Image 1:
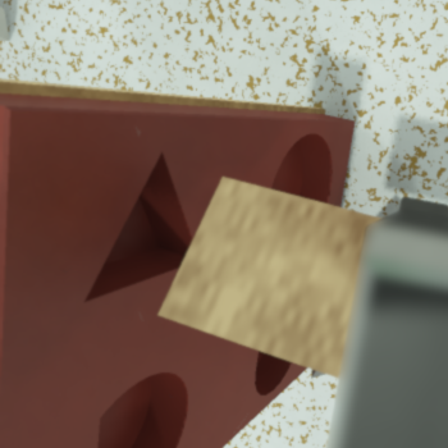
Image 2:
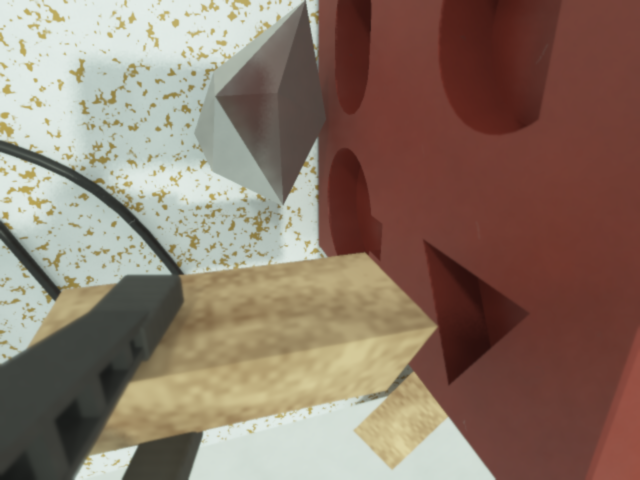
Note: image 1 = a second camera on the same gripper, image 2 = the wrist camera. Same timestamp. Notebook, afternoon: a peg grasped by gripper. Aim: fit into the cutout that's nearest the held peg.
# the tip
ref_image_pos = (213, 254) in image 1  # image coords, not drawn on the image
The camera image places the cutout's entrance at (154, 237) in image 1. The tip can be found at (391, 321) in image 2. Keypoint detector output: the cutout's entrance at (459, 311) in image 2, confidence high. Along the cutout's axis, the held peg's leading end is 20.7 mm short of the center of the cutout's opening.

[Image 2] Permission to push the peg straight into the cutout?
Yes. It's lined up and straight, so push it straight in.
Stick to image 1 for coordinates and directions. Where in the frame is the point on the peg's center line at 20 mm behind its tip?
(272, 272)
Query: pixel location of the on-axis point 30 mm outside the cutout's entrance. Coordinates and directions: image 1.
(239, 263)
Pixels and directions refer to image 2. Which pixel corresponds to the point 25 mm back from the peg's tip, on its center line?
(302, 337)
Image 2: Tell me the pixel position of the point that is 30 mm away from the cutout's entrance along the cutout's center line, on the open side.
(360, 328)
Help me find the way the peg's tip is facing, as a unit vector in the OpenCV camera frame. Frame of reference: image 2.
[0.96, -0.11, 0.26]
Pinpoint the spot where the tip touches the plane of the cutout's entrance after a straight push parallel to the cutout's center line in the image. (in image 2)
(458, 310)
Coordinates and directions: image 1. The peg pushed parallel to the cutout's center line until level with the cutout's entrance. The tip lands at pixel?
(155, 236)
